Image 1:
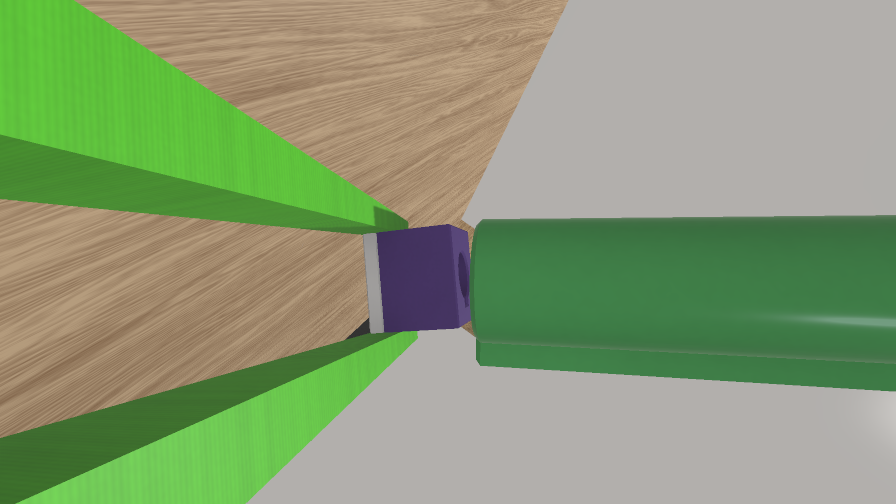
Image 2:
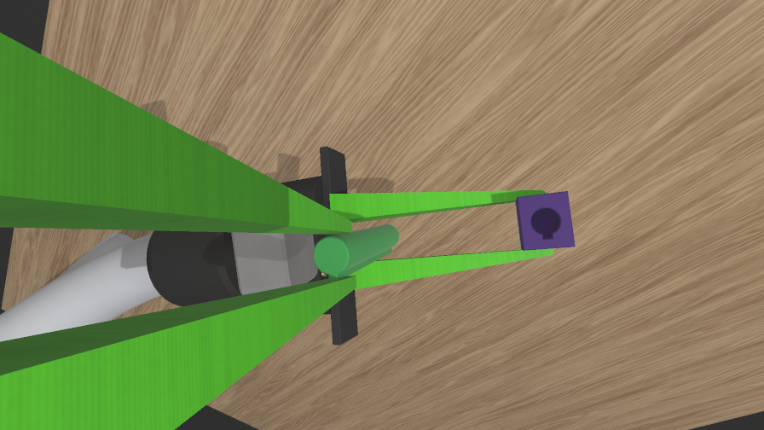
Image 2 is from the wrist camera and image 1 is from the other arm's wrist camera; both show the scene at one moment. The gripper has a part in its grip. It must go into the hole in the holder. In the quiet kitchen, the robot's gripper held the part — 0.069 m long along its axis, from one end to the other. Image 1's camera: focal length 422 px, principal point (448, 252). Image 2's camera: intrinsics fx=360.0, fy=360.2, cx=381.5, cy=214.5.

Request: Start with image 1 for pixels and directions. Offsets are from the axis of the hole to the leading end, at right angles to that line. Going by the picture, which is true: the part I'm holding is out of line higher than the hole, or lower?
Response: lower

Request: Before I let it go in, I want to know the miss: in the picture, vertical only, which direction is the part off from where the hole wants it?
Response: Down

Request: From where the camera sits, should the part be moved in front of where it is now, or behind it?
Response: behind

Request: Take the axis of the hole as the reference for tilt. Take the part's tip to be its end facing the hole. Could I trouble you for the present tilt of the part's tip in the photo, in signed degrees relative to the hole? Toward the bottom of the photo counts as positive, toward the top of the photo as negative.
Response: -6.0°

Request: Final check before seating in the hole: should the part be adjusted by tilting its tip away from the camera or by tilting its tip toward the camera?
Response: It should be adjusted by tilting its tip 2.3° away from the camera.

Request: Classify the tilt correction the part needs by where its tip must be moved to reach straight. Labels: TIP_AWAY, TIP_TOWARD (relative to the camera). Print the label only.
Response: TIP_AWAY

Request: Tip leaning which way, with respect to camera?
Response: Toward the camera.
